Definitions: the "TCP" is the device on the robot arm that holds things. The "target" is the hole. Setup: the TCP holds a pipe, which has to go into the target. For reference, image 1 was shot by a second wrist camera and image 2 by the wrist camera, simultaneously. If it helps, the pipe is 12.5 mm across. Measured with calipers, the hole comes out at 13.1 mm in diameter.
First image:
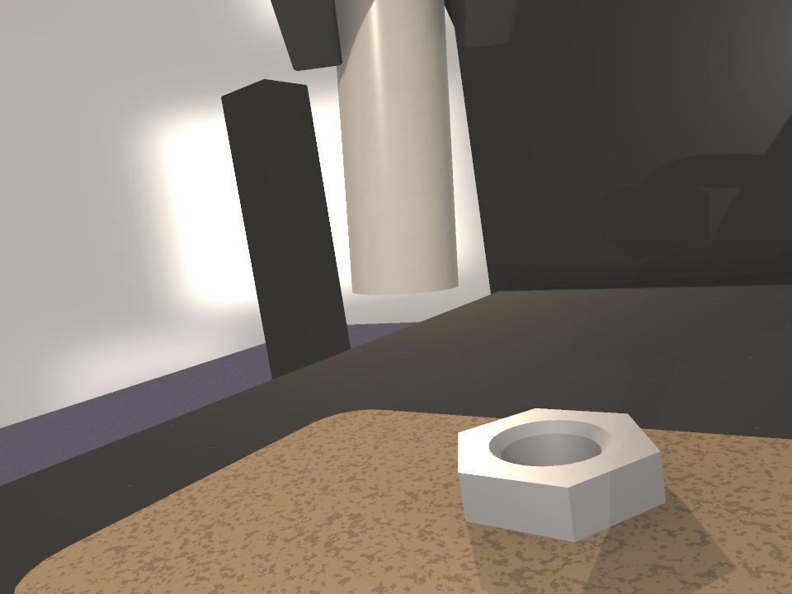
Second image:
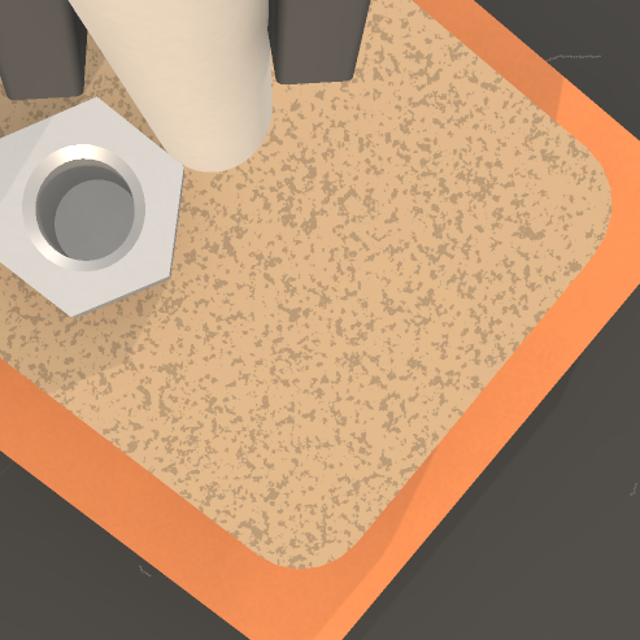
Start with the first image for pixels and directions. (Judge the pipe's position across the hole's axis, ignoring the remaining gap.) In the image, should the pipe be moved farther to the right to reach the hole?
Yes
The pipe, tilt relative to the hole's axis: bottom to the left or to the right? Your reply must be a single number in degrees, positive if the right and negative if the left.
-5
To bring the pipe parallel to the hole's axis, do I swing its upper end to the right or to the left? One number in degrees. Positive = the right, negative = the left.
-5
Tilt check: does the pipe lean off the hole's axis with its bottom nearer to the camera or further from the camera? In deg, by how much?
nearer, 1°
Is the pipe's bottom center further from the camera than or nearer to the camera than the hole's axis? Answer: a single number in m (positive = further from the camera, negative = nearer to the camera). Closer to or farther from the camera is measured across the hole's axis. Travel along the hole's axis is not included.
-0.0092
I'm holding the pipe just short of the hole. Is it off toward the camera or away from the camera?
It's off toward the camera.
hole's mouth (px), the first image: [548, 441]
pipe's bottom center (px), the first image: [405, 288]
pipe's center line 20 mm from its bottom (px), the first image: [394, 113]
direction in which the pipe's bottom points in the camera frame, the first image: [0.06, 0.99, 0.11]
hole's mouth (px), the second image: [83, 208]
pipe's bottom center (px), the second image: [211, 110]
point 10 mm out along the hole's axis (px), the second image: [74, 198]
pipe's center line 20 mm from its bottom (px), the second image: [195, 56]
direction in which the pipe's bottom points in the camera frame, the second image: [0.10, -0.15, 0.98]
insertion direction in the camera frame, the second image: [0.01, -0.15, 0.99]
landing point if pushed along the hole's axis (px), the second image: [208, 152]
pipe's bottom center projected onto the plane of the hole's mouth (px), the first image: [434, 482]
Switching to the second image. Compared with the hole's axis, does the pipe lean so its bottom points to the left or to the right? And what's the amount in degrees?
right, 5°
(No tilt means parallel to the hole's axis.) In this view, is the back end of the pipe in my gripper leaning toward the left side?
Yes
